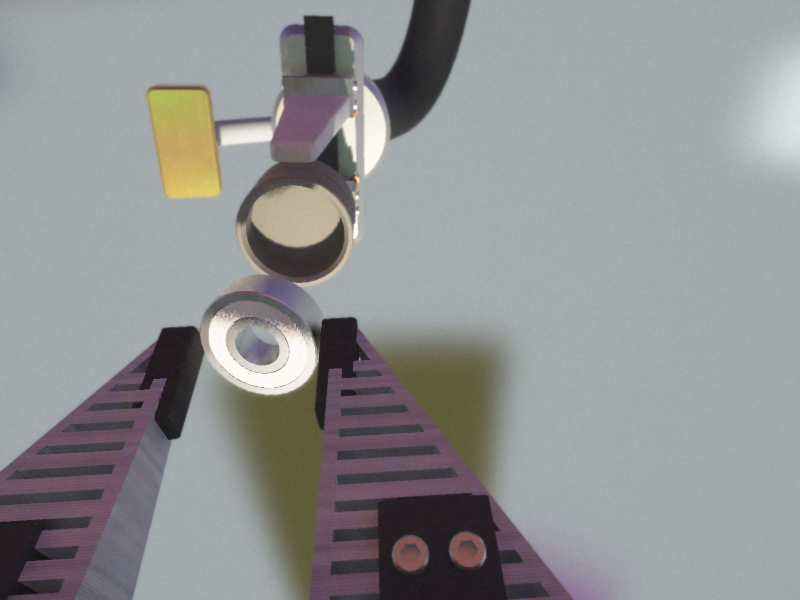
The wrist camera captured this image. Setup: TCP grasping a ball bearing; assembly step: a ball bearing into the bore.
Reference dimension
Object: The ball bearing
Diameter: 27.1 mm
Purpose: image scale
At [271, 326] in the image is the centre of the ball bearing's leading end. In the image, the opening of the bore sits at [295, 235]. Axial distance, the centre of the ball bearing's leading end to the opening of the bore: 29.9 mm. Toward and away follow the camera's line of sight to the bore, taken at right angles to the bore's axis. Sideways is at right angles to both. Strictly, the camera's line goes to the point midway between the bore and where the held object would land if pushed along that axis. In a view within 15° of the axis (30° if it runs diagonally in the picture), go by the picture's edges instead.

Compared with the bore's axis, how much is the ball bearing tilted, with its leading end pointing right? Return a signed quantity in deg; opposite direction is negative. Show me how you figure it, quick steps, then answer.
Leading end at [271, 326]
10 mm back along its center line: [255, 349]
If it were straight, that would be at [263, 349]
The difference has a component of 8.5 px left
At about 4.67 px/mm, that's 8.5 / 4.67 = 1.8 mm
Its tail end leans asin(1.8 / 10) = 10° that way, so its leading end points right
=> 10
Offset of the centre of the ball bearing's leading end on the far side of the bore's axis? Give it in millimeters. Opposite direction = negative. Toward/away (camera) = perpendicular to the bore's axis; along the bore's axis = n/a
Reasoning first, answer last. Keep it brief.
Leading end at [271, 326], bore at [295, 235]
Gap along the axis ≈ 29.9 mm
Pushed straight in, it lands at [289, 273]
Its miss has a component of 38.0 px to the far side
Scale that way ≈ 3.2 px/mm
Offset = 38.0 / 3.2 = 11.9 mm
=> 11.9
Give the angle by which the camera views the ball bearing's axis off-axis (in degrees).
38°
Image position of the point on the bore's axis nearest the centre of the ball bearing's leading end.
[278, 281]
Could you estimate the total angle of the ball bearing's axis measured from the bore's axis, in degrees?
11°
